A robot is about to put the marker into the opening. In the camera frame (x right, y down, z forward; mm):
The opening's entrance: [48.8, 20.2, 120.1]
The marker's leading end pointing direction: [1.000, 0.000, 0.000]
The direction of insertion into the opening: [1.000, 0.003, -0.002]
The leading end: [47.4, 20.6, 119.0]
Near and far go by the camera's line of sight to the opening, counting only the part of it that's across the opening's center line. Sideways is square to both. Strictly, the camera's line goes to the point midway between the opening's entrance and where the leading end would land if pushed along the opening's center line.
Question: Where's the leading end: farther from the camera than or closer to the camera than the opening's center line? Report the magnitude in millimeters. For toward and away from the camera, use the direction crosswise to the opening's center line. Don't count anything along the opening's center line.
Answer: closer, 1.0 mm
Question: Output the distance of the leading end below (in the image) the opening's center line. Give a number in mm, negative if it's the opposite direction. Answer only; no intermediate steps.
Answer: +0.6
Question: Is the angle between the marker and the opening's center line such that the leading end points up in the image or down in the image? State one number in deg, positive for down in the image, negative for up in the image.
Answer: -0.2
